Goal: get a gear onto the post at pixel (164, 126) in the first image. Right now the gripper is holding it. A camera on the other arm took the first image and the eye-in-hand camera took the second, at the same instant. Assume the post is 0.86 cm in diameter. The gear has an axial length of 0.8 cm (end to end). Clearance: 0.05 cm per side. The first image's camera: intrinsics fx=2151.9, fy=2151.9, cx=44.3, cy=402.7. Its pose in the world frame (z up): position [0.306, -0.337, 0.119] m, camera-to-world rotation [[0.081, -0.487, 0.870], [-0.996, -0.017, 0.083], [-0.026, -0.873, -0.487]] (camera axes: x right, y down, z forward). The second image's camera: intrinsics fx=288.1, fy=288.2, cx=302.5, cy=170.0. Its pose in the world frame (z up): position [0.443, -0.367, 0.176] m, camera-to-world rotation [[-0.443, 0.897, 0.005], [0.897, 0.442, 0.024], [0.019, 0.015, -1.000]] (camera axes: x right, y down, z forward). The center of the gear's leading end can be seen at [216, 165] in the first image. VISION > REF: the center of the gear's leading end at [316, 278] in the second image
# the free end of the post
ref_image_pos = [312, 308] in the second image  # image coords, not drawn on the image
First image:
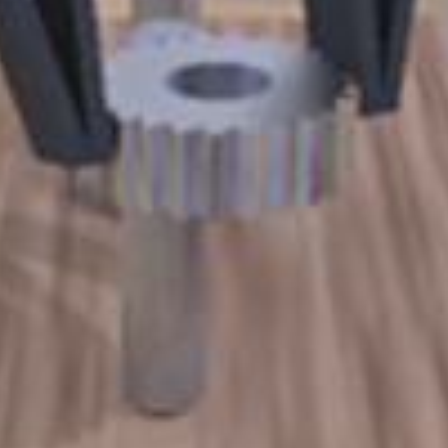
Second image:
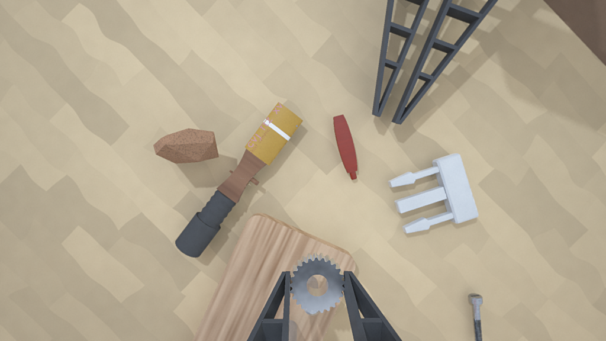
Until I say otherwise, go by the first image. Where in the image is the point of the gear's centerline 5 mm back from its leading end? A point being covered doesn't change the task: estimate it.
[217, 113]
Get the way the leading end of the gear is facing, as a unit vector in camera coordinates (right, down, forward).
[0.03, 0.87, 0.49]
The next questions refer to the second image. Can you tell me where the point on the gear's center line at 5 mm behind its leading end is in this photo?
[316, 282]
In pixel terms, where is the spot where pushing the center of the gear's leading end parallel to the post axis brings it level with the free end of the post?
[315, 276]
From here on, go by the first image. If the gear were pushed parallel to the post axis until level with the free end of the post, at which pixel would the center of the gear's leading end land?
[216, 184]
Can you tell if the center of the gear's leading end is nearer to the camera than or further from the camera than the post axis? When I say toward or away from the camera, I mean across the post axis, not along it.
nearer
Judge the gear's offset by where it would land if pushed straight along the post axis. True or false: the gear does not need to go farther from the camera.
False
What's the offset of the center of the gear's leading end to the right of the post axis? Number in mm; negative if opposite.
5
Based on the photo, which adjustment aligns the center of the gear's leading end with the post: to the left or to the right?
left
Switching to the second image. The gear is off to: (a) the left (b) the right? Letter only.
b
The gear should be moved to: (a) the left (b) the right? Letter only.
a
